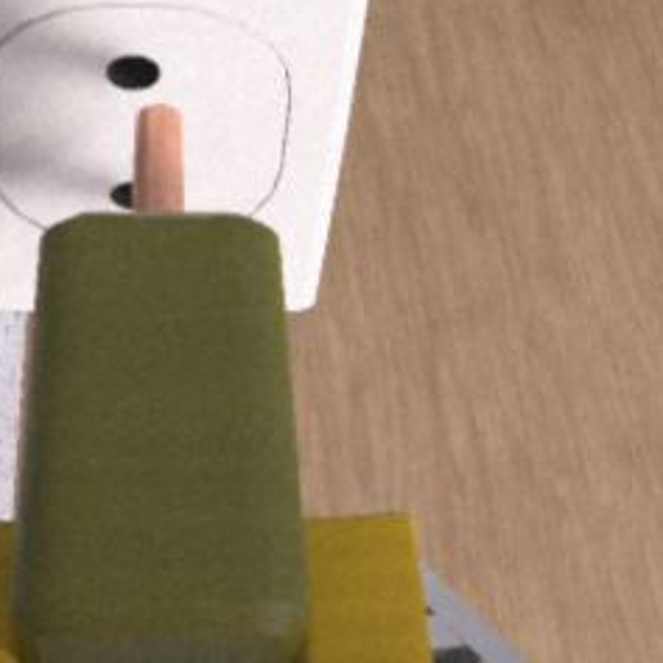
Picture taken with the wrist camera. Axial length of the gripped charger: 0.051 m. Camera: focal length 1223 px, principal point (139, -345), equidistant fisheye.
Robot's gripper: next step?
Move the gripped charger 2.3 mm to the left and 1.0 mm nearer to the camera. Then slide it straight in.
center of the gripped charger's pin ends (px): (157, 178)
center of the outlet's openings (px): (133, 138)
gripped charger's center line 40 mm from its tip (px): (157, 567)
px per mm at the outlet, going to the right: 10.3
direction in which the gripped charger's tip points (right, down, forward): [0.01, -0.46, 0.89]
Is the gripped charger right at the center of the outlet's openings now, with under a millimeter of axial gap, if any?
no
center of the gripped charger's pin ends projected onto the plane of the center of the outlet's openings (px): (157, 144)
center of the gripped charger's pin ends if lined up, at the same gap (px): (133, 172)
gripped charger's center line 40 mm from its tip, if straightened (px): (160, 567)
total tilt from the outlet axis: 0°
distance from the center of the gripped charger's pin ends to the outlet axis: 2.5 mm
